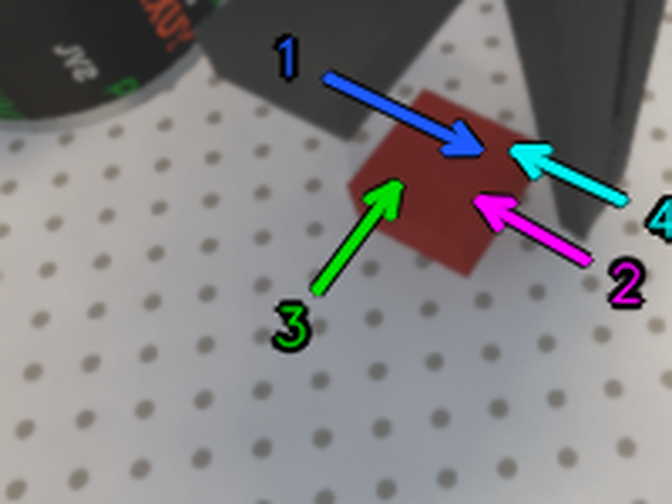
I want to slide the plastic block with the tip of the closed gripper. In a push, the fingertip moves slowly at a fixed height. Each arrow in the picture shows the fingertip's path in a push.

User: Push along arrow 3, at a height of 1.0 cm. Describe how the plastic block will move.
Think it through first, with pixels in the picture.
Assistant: The push goes from [317, 289] to [395, 186].
In the picture, it goes mostly up.
The center of mass is at [444, 181]. Projected to the push's height, it's at [443, 174].
The push's line passes left of the center of mass.
Pushing up, left of the center of mass, turns it clockwise.
Answer: It slides, and turns clockwise by about 25° (seen from above).
